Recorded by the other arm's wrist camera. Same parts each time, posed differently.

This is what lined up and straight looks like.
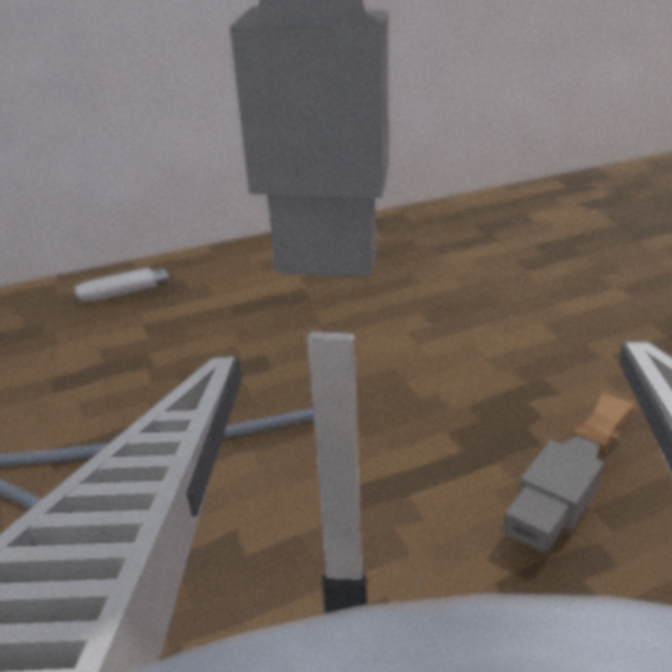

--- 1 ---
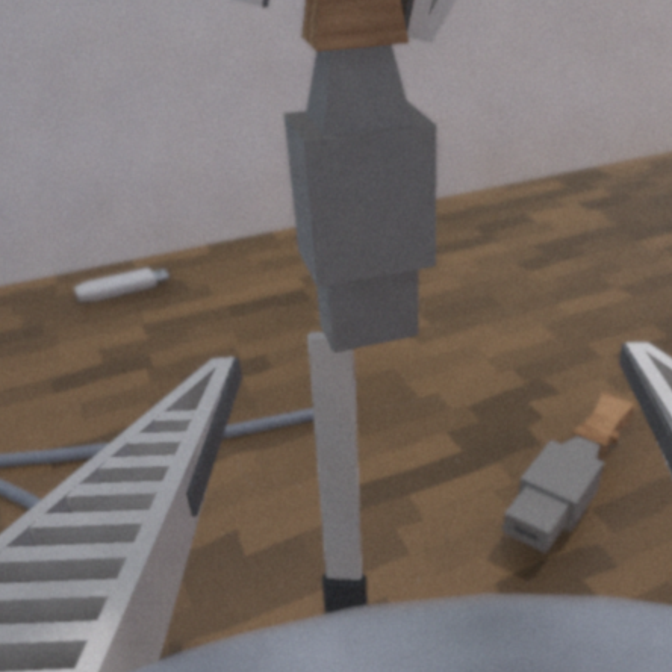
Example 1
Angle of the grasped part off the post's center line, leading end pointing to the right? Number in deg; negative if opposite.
1
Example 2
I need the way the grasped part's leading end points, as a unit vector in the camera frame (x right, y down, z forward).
[0.00, 0.82, 0.58]
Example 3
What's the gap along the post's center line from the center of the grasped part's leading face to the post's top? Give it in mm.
0.4 mm

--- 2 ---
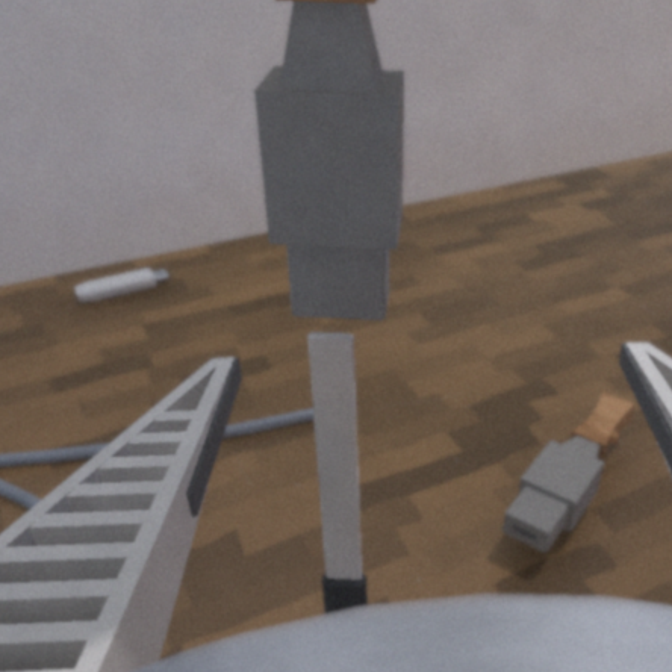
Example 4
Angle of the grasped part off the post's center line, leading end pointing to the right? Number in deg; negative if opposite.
0
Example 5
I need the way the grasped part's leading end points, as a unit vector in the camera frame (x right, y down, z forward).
[-0.02, 0.82, 0.57]
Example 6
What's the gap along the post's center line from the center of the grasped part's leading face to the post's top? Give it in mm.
5.7 mm

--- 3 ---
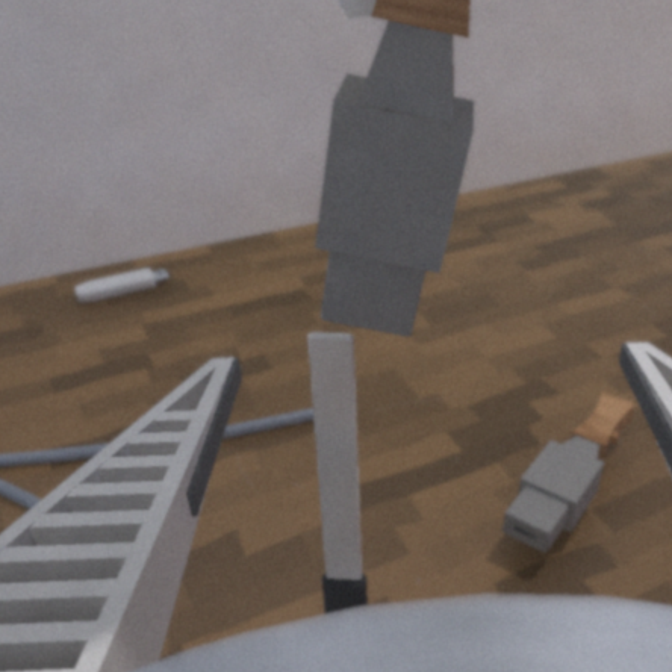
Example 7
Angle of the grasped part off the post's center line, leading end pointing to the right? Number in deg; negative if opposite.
-10
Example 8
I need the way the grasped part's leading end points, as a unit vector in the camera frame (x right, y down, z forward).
[-0.19, 0.79, 0.58]
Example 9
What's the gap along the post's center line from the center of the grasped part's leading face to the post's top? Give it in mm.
4.0 mm

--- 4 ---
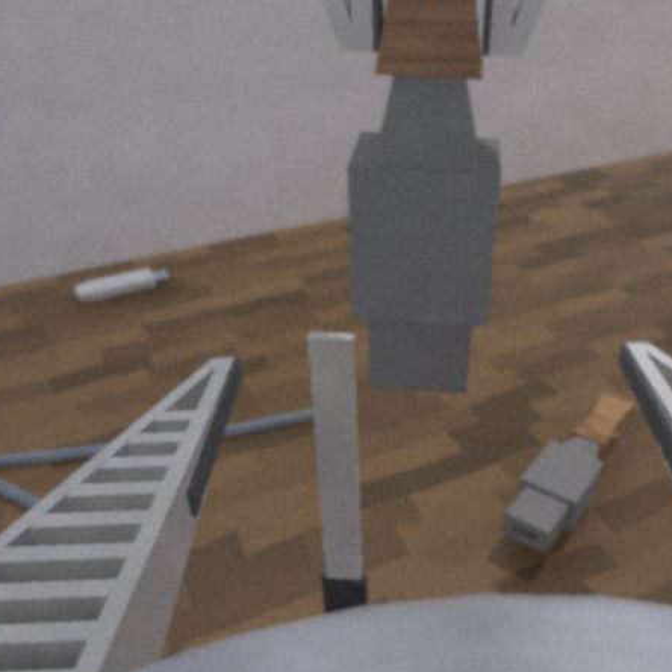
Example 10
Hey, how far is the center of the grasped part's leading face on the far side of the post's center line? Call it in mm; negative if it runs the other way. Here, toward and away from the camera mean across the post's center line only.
-12.2
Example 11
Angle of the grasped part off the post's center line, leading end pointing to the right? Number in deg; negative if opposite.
0
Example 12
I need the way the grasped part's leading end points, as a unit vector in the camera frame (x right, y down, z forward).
[-0.03, 0.81, 0.59]
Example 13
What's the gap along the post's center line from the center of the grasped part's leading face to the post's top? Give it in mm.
0.2 mm

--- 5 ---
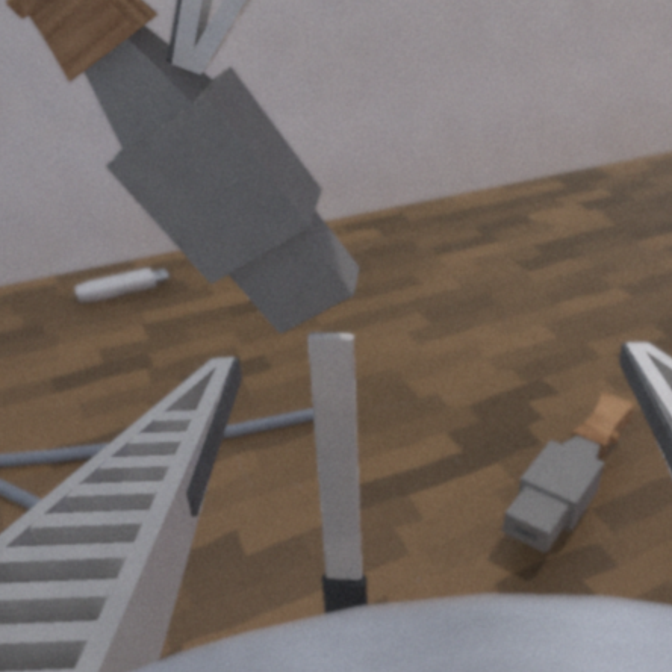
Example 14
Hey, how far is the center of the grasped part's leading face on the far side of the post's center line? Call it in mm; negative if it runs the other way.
0.3
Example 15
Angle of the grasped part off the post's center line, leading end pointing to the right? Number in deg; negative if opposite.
33
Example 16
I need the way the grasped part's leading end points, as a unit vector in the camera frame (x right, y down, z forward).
[0.53, 0.69, 0.49]
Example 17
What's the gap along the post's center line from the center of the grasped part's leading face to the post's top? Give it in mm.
6.4 mm

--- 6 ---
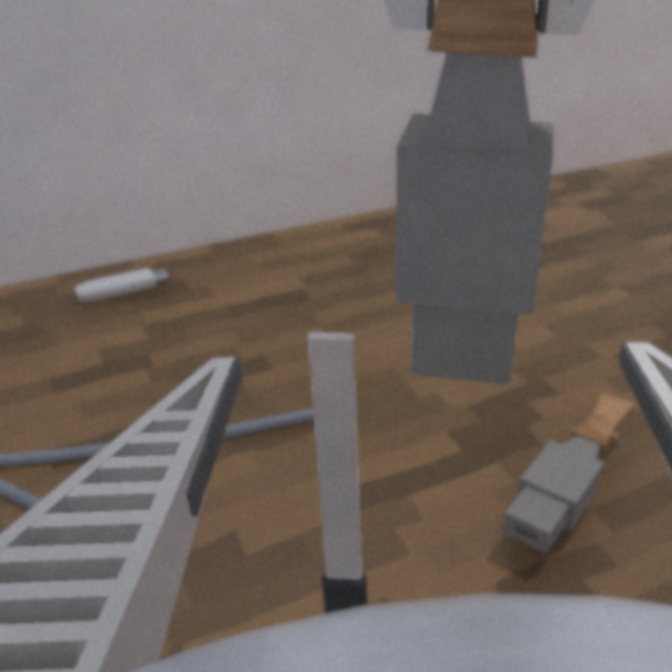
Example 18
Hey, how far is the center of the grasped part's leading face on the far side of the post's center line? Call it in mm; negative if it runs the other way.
-12.4
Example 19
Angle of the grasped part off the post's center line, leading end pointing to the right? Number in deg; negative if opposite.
0
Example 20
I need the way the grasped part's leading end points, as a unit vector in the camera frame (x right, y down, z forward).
[-0.02, 0.81, 0.58]
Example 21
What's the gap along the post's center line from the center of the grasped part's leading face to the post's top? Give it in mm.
2.8 mm

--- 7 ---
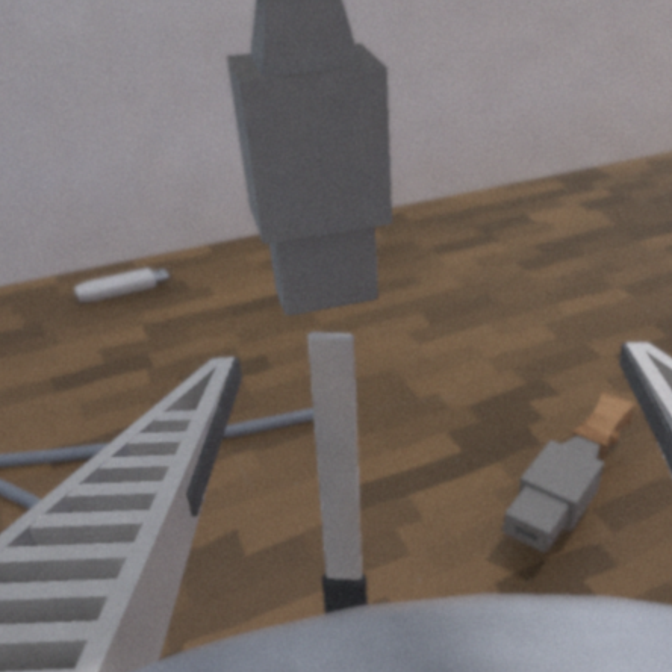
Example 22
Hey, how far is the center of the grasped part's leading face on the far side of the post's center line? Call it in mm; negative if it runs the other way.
-1.9
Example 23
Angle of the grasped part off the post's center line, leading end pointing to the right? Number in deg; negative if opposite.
2
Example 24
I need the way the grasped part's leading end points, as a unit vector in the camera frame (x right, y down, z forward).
[0.01, 0.80, 0.59]
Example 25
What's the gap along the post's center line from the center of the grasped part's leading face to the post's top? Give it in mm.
8.9 mm
